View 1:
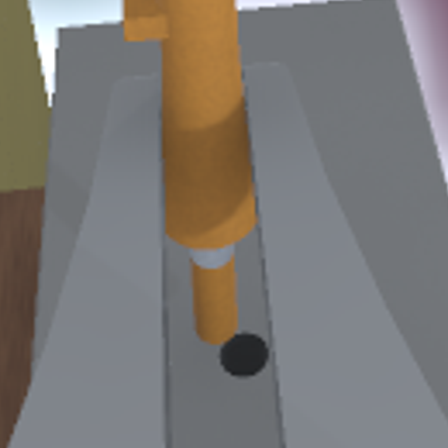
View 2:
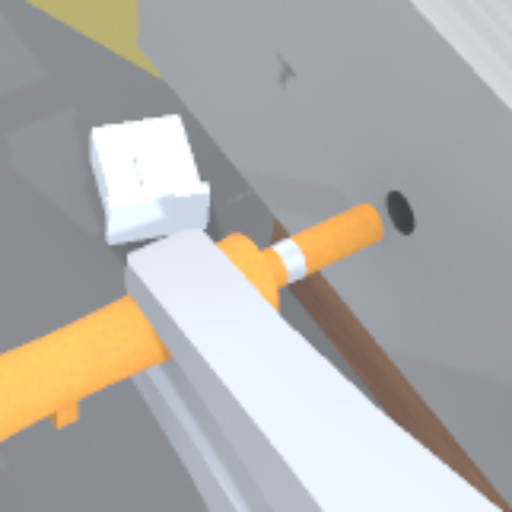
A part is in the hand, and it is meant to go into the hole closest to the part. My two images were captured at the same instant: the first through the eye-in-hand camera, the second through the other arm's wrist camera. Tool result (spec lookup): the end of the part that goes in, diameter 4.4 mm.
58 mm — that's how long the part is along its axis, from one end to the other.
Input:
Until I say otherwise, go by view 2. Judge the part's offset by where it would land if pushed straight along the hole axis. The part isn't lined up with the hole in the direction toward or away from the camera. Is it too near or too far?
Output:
Too far
